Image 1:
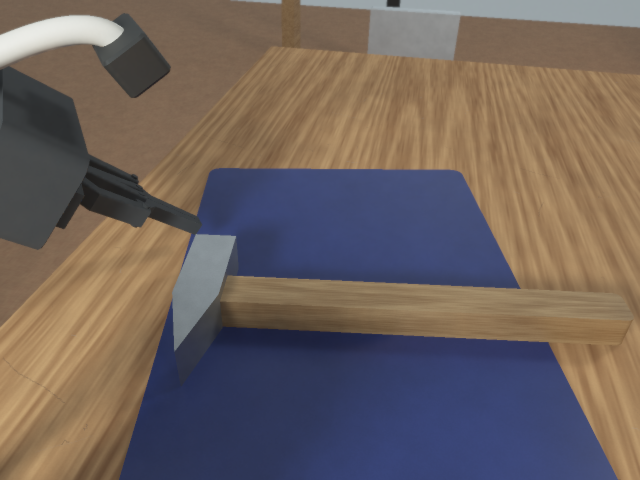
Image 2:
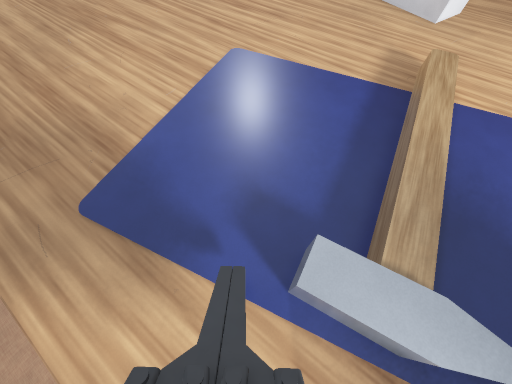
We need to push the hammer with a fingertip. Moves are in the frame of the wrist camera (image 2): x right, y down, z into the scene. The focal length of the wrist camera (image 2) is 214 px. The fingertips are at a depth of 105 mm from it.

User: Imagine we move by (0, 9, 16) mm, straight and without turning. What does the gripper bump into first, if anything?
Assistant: The table
